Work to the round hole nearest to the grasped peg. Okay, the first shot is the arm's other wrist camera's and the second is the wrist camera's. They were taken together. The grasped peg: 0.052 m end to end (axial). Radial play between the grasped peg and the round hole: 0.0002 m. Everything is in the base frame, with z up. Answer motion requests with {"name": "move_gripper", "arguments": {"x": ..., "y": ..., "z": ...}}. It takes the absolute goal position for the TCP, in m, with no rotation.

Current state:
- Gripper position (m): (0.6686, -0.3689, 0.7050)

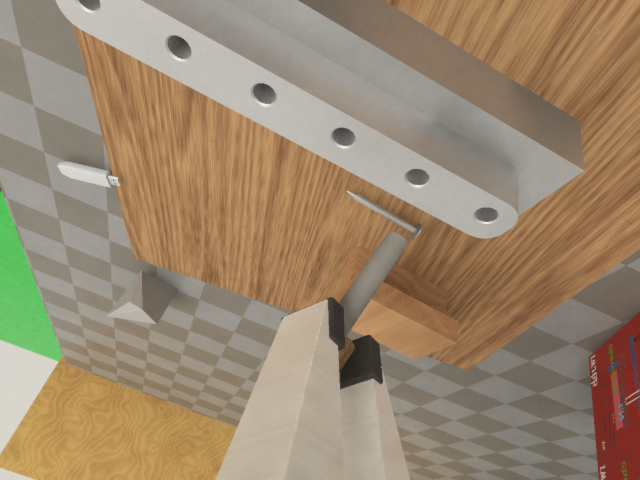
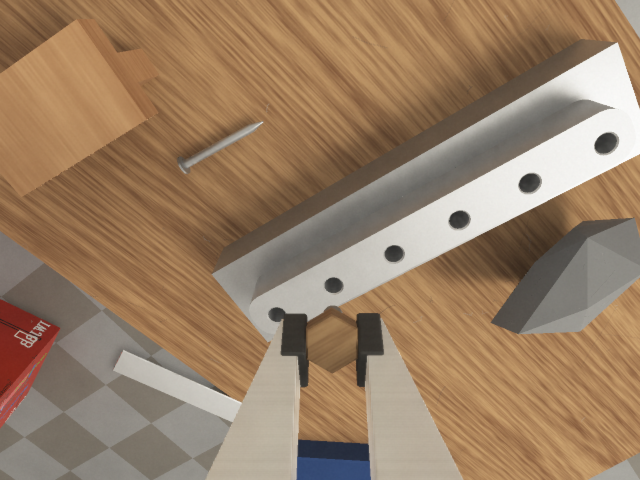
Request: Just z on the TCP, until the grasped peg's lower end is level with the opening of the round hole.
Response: {"name": "move_gripper", "arguments": {"x": 0.6686, "y": -0.3689, "z": 0.6776}}

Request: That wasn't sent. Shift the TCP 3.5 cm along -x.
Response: {"name": "move_gripper", "arguments": {"x": 0.6336, "y": -0.3689, "z": 0.7050}}
